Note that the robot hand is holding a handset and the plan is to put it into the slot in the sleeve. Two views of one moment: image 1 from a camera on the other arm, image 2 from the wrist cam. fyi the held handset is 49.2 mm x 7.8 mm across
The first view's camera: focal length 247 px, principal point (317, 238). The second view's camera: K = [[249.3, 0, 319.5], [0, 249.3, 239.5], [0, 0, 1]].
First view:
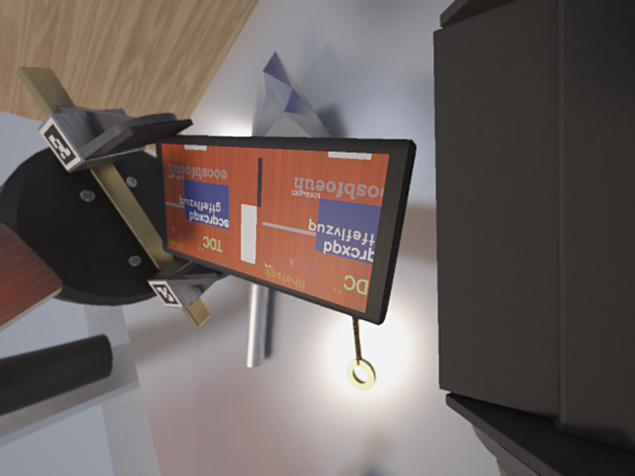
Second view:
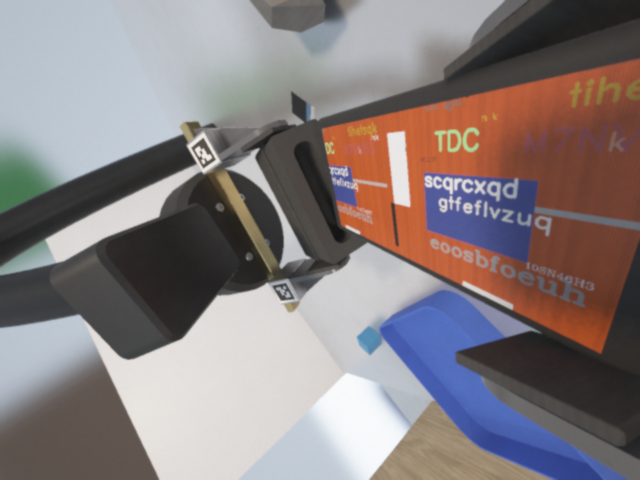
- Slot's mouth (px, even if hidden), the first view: (440, 216)
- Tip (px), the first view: (398, 241)
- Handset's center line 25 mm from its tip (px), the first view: (313, 224)
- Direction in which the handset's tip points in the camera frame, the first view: [0.88, 0.19, -0.42]
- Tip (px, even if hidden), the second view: (334, 177)
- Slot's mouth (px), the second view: (324, 194)
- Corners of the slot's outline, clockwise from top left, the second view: (290, 147), (310, 138), (354, 235), (337, 246)
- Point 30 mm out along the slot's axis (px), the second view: (357, 188)
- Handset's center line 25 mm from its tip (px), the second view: (367, 182)
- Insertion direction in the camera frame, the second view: [-0.38, -0.09, 0.92]
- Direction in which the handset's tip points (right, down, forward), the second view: [-0.41, -0.29, 0.86]
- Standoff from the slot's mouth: 10 mm
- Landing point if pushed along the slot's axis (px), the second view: (326, 180)
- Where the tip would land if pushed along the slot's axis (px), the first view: (441, 240)

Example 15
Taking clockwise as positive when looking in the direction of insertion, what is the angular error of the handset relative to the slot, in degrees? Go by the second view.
8°

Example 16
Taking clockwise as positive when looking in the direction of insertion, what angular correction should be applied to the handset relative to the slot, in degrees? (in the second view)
-8°

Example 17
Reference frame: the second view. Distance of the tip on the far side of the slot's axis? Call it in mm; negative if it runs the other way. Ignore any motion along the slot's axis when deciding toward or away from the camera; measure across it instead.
2

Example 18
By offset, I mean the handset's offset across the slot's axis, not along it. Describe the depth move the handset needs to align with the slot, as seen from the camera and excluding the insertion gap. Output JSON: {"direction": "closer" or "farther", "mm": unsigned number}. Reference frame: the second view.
{"direction": "closer", "mm": 2}

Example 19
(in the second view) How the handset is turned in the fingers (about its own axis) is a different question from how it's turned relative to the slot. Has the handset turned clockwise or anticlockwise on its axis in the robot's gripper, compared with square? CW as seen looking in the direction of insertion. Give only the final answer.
Anticlockwise

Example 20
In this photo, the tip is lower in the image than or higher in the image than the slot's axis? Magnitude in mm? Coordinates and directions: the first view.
6 mm lower

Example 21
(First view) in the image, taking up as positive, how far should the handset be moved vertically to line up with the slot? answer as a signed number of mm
+6 mm
